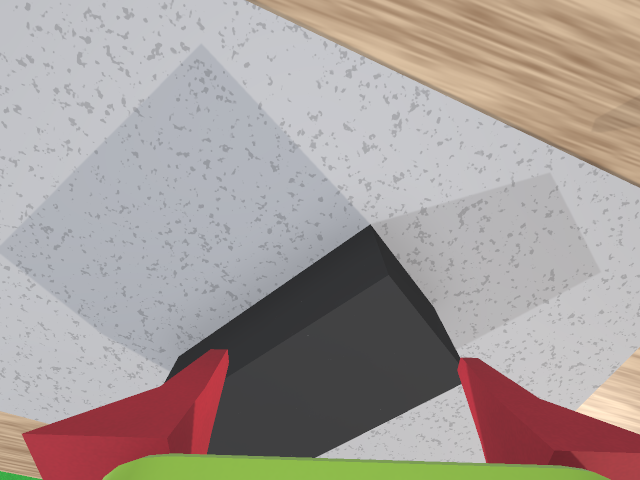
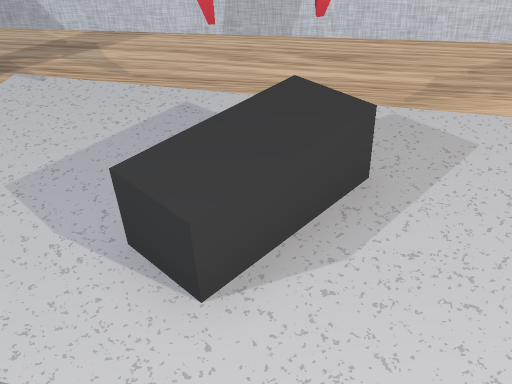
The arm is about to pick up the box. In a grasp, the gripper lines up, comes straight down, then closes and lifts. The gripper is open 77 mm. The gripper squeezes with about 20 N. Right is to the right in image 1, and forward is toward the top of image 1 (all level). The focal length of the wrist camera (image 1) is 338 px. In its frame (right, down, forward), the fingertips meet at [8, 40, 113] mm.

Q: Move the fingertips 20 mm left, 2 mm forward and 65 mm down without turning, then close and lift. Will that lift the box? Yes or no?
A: No

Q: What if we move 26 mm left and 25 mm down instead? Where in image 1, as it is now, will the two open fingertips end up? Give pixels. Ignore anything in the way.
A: [179, 311] and [371, 317]

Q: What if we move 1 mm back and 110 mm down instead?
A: [273, 233] and [395, 237]

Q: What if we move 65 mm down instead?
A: [261, 265] and [412, 270]

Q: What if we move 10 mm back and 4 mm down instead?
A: [234, 369] and [451, 376]

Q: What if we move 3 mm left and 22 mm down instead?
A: [234, 316] and [430, 322]

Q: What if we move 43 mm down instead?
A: [253, 287] and [423, 293]

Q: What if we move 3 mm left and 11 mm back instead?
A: [222, 381] and [444, 388]
